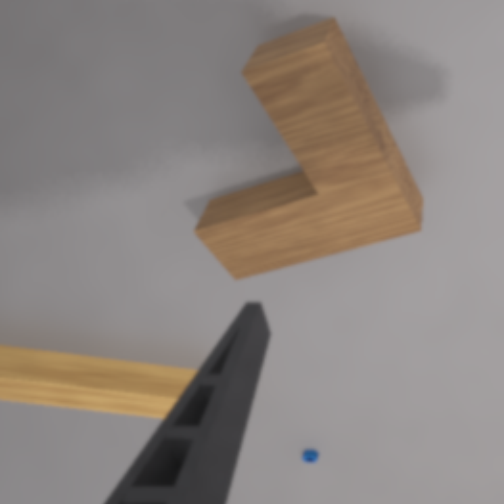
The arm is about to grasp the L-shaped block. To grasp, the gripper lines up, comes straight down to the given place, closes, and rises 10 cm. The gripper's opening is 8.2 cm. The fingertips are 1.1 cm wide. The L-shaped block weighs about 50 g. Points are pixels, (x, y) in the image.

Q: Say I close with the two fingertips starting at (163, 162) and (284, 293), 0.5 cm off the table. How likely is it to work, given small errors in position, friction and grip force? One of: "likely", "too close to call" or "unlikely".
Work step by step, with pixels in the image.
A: Way in: clear.
The fingers overlap it by 1.6 cm from their tips.
Width at the pads: 2.8 cm
Once gripped, the pads press on it head-on.
Weight: about 50 g
Center of mass: (316, 179), 5.4 cm horizontally from the middle of where it's gripped
The pads can hold that.
Answer: likely
